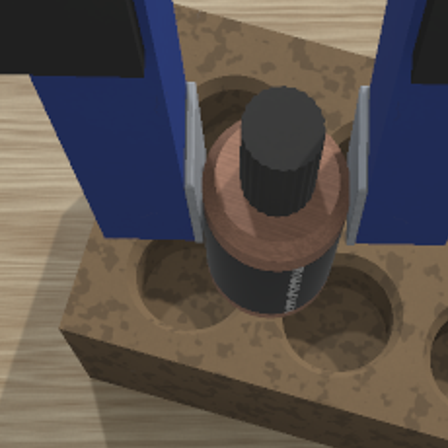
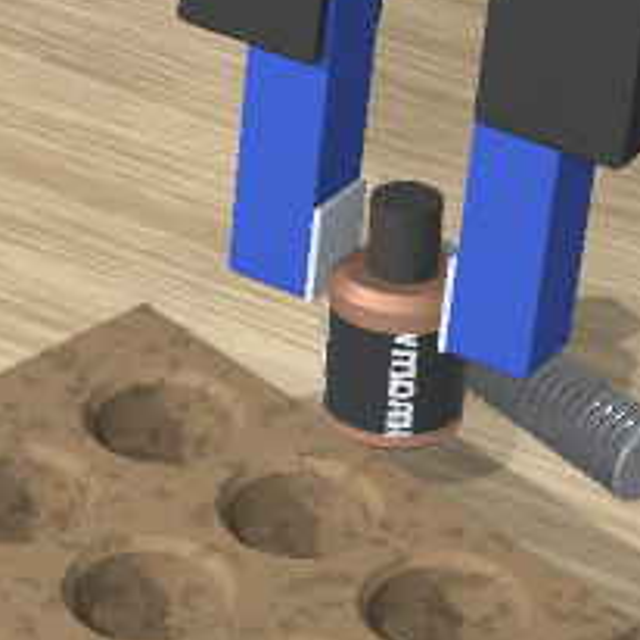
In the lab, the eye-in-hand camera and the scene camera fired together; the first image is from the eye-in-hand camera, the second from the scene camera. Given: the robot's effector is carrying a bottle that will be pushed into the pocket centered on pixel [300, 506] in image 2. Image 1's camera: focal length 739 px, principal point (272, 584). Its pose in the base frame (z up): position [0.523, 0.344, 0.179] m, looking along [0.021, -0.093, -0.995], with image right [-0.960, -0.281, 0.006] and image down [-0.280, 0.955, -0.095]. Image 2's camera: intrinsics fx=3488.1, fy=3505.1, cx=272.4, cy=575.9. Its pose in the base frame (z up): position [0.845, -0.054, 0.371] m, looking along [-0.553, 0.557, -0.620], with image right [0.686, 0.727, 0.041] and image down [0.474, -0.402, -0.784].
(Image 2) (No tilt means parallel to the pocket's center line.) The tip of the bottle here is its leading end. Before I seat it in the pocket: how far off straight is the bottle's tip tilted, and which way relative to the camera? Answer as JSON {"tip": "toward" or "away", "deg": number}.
{"tip": "toward", "deg": 6}
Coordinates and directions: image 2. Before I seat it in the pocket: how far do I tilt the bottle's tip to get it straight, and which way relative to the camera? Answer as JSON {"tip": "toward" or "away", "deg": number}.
{"tip": "away", "deg": 6}
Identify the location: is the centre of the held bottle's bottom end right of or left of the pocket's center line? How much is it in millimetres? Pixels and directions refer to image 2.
right, 13.6 mm
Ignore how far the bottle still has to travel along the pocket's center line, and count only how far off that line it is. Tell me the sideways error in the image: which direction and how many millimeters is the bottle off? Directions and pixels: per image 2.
Right, 13.6 mm
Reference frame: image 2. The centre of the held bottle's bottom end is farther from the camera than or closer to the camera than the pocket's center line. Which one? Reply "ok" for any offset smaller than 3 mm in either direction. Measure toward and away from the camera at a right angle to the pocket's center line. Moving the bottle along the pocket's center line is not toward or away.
closer
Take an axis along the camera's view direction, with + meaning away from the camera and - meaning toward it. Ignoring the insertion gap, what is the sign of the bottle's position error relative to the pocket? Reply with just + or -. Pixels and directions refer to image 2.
-
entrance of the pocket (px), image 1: (338, 314)
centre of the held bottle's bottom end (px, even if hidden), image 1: (268, 261)
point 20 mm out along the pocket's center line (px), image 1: (349, 265)
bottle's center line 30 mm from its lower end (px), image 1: (279, 168)
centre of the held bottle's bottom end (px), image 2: (391, 421)
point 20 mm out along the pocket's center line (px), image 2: (306, 406)
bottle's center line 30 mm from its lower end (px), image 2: (403, 251)
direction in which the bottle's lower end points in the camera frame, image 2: [-0.04, 0.84, 0.54]
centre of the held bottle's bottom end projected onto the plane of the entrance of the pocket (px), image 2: (382, 535)
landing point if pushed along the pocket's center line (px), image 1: (268, 317)
